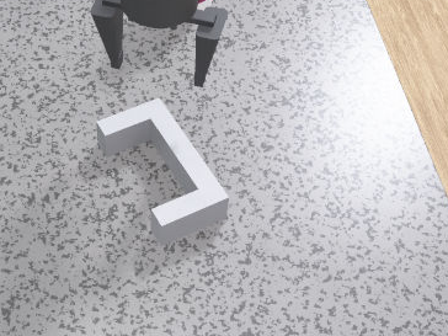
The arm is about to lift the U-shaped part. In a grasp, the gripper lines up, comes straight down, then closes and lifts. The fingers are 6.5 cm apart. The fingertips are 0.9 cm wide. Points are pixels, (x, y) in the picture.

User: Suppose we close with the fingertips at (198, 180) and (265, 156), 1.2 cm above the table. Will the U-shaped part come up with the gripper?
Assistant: No
